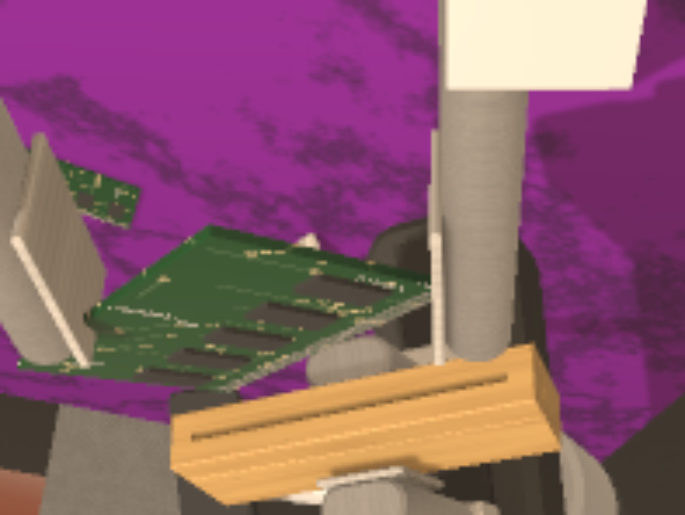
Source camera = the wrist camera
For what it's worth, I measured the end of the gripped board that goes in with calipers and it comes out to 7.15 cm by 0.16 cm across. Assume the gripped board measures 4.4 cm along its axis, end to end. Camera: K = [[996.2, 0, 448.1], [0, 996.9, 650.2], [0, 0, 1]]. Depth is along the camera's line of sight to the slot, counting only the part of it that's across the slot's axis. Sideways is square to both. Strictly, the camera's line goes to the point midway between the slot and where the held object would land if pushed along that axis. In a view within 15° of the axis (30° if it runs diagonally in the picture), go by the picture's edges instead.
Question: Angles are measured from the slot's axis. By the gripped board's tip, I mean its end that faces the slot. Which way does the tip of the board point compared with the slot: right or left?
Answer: Right
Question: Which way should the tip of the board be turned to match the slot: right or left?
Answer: Left
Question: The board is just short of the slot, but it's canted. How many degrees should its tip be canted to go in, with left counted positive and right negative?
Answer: +32°
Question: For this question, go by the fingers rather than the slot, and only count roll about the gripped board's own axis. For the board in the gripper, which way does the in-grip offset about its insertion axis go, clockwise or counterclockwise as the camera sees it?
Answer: counterclockwise
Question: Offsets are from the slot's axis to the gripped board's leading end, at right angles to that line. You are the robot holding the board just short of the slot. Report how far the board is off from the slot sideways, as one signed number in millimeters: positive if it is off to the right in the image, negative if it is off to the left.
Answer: +6.3 mm
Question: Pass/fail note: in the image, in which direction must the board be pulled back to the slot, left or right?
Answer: Left
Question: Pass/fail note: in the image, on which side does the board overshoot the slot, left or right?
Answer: Right
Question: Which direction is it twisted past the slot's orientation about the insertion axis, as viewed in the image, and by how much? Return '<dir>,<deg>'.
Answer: clockwise,6
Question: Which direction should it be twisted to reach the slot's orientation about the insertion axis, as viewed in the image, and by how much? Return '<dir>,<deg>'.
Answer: counterclockwise,6
